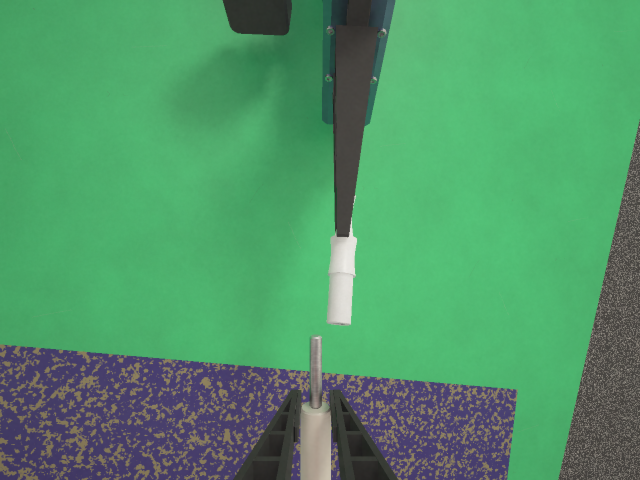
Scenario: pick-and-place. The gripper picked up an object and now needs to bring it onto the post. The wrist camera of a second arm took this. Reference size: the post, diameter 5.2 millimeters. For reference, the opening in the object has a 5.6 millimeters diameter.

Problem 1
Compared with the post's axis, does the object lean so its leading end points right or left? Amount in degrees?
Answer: Left, 4.0°
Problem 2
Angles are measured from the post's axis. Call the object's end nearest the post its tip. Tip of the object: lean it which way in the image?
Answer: Right
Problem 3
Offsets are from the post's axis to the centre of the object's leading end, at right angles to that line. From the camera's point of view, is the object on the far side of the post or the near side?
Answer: The far side
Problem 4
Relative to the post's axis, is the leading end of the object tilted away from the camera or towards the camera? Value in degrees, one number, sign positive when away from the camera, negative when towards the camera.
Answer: -19.3
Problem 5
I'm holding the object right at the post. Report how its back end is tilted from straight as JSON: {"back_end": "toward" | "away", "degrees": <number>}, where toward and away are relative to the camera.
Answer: {"back_end": "away", "degrees": 19.3}
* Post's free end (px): (315, 335)
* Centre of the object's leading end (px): (338, 323)
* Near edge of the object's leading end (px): (339, 322)
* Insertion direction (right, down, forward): [0.00, 1.00, 0.01]
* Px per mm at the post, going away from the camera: 0.6
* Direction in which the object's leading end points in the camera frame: [-0.08, 0.95, -0.32]
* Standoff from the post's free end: 1.8 mm
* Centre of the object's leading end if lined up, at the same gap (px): (315, 331)
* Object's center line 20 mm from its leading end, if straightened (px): (338, 279)
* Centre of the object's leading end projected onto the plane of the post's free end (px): (338, 328)
